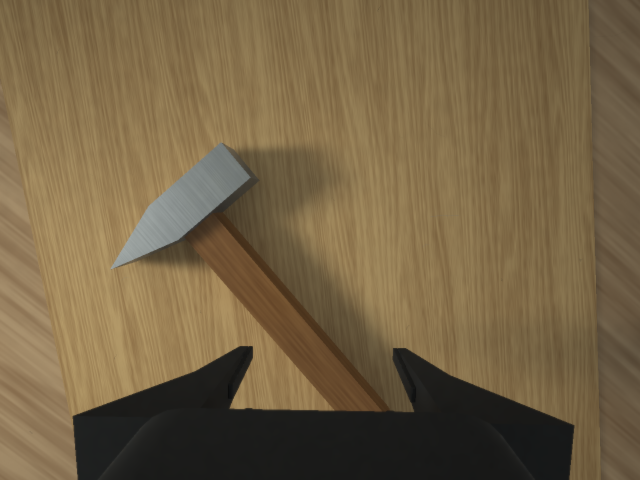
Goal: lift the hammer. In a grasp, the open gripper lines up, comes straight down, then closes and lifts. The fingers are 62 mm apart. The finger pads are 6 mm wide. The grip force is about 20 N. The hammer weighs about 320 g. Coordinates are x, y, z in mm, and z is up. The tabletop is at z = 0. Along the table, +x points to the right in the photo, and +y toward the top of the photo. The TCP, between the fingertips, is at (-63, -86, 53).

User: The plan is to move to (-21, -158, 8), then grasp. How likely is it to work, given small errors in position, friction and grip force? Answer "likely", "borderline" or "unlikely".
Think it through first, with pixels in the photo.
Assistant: Open fingertips: (342, 435) and (446, 437)
Their height above the table: 8 mm
Way in: clear.
The fingers overlap it by 9 mm from their tips.
They only catch its edge, so the first finger pushes it aside.
Answer: unlikely

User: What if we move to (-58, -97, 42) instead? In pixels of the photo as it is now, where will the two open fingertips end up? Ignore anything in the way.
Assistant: (270, 363) and (399, 365)

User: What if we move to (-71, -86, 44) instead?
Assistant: (240, 343) and (372, 345)

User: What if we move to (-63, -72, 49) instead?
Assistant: (254, 318) and (391, 320)

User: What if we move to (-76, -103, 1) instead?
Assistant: (250, 340) and (353, 341)
